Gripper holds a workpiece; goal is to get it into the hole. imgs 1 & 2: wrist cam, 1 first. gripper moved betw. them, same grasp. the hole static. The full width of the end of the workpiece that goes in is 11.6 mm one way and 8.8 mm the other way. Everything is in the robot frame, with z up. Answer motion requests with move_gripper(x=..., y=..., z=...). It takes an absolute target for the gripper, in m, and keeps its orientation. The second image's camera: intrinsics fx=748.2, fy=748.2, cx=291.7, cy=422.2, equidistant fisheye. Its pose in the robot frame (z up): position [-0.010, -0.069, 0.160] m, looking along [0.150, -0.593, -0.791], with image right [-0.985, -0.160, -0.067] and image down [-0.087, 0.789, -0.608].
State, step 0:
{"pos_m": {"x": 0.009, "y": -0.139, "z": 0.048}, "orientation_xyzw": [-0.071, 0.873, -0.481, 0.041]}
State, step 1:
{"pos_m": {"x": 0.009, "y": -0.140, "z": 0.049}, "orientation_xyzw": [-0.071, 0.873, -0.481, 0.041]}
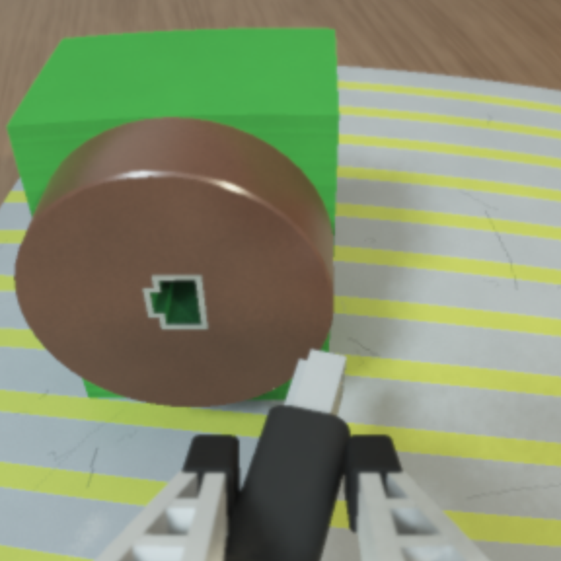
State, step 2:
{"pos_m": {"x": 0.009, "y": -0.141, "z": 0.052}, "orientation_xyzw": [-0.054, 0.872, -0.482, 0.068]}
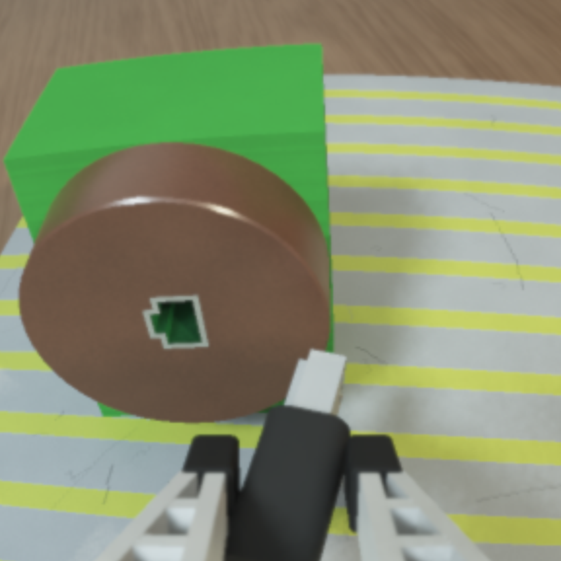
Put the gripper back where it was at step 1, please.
move_gripper(x=0.009, y=-0.140, z=0.049)
